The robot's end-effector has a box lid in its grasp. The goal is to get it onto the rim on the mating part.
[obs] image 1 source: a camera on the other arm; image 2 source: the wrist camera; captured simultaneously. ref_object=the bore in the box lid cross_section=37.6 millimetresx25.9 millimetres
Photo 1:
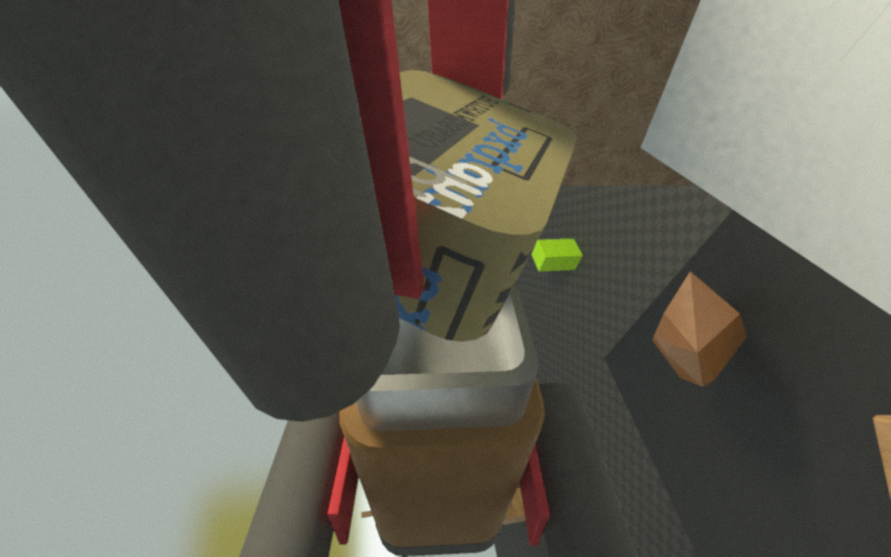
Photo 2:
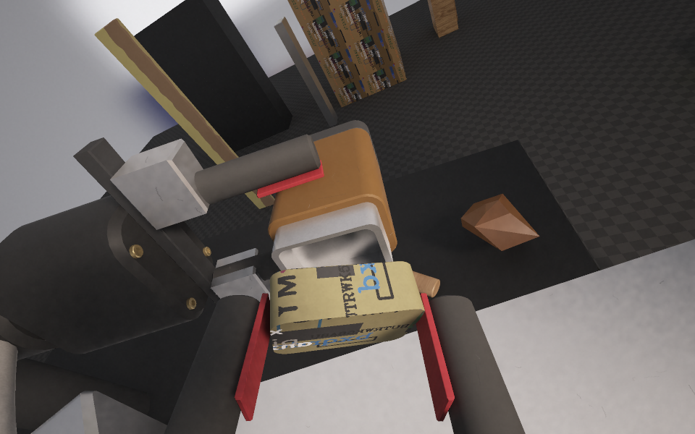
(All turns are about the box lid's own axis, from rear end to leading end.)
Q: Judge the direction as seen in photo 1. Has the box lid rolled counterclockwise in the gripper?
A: No
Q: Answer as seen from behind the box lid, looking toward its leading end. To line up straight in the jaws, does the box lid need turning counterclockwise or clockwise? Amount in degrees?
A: Counterclockwise, 8°
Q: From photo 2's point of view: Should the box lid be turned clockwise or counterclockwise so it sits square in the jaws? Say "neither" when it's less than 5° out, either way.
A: Counterclockwise
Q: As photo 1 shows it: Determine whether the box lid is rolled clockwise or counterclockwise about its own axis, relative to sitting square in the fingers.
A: Clockwise
